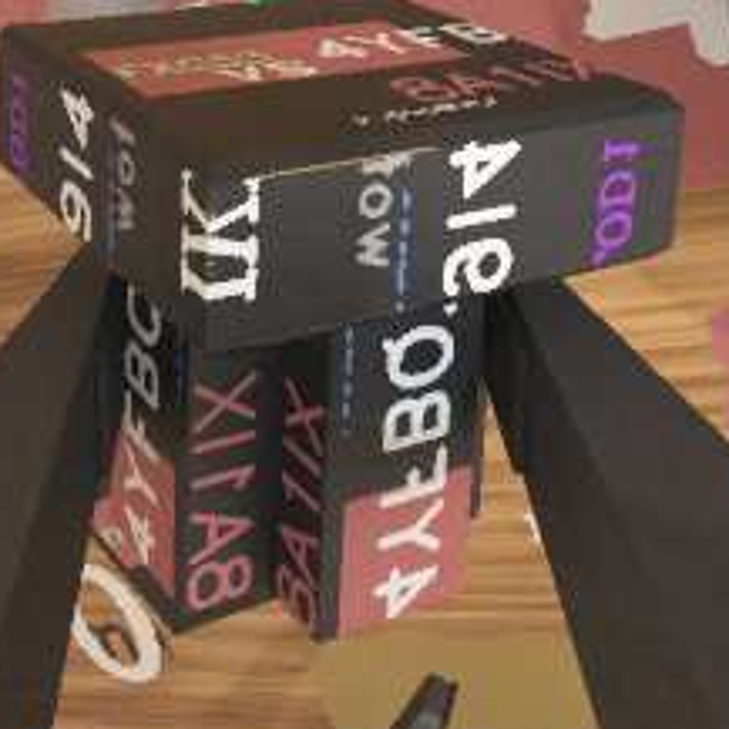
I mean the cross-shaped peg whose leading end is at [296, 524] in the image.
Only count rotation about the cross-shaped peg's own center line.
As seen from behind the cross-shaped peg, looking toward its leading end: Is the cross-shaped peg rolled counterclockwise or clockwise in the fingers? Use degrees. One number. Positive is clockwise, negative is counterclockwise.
-30
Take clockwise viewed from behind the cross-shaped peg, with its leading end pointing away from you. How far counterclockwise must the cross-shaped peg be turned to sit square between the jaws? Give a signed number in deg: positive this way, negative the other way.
-30
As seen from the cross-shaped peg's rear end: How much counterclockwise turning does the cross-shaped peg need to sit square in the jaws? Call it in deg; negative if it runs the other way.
-30
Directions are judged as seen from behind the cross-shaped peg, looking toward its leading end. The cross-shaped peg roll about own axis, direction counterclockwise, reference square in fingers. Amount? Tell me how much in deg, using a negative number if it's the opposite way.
30
